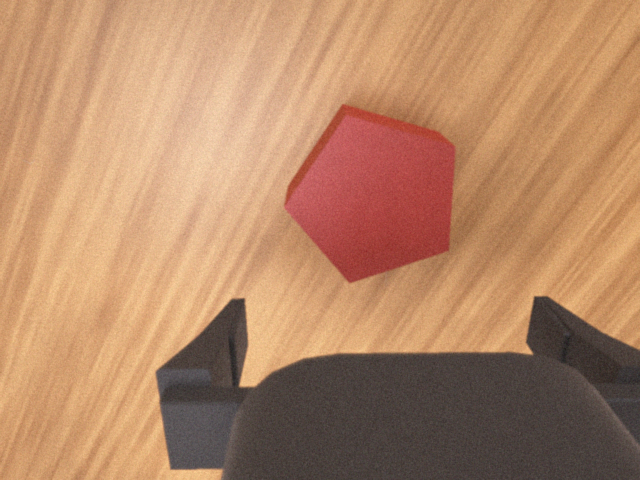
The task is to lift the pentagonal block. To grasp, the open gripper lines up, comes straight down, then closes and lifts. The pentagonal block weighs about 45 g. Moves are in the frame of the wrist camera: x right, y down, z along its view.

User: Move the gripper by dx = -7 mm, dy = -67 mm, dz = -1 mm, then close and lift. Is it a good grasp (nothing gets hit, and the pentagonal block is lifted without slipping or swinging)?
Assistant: No.

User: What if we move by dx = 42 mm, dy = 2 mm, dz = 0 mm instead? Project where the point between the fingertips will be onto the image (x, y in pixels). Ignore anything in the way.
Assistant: [522, 326]

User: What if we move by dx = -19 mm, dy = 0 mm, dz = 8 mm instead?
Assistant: [327, 316]
